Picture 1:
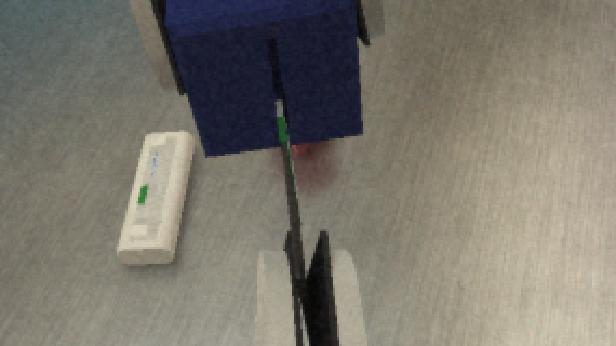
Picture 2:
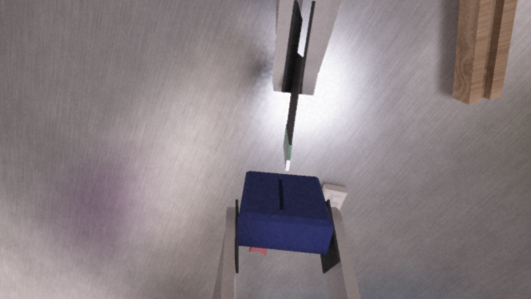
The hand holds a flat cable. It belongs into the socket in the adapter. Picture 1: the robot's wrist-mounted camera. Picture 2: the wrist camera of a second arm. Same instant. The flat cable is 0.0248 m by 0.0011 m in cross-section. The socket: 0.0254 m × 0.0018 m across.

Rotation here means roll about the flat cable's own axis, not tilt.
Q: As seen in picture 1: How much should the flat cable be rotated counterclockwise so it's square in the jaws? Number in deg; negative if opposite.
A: -11

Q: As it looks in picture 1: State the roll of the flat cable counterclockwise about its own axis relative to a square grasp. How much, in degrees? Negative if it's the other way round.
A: 11

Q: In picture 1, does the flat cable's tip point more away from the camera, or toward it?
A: away

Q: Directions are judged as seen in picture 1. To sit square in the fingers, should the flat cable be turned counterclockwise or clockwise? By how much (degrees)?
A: 11° clockwise
